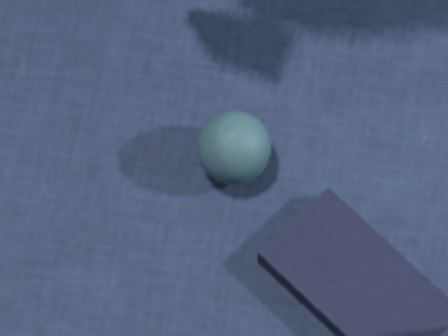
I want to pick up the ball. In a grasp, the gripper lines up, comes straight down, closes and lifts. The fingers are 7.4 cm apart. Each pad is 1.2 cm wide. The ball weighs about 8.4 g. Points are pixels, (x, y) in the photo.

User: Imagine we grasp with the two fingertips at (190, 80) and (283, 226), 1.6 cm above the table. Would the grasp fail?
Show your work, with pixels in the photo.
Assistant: Way in: clear.
The fingers overlap it by 1.4 cm from their tips.
Width at the pads: 2.9 cm
Once gripped, the pads press on it about 10° from head-on.
Weight: about 8.4 g
Center of mass: (233, 147), 0.0 cm horizontally from the middle of where it's gripped
The pads can hold that.
Answer: No
